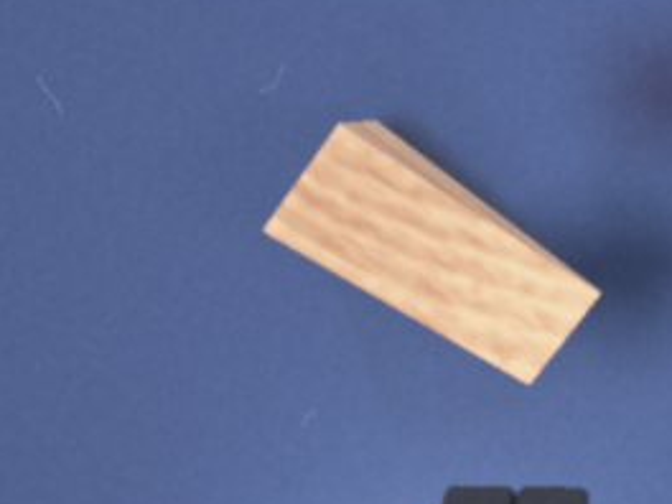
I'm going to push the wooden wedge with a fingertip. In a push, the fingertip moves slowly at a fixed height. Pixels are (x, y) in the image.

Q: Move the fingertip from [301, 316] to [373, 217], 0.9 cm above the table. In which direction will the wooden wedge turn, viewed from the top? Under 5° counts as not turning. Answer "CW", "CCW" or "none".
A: CW
